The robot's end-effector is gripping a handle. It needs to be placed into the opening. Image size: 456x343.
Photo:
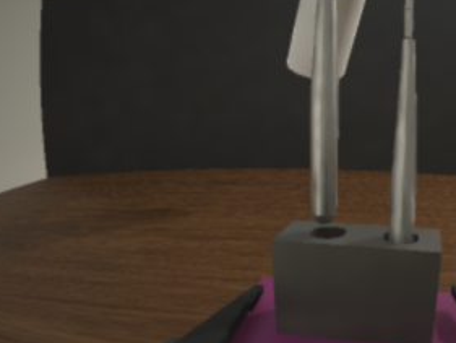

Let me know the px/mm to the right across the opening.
2.5
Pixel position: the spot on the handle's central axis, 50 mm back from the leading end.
(325, 93)
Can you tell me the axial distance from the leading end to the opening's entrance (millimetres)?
4.3 mm
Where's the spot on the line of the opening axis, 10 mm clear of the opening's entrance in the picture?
(328, 207)
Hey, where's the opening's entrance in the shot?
(328, 232)
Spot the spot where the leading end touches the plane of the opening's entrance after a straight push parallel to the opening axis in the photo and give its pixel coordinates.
(324, 232)
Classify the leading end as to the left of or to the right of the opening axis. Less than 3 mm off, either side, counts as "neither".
neither
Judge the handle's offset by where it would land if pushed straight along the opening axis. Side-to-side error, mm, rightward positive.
-1.6 mm
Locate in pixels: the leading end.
(324, 221)
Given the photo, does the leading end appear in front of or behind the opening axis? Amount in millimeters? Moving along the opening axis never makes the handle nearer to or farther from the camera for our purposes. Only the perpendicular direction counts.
Can't tell exactly from this view: probably between 8.0 mm in front and 2.0 mm behind. I'd look again from closer, or from another side.
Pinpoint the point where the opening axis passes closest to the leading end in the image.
(328, 221)
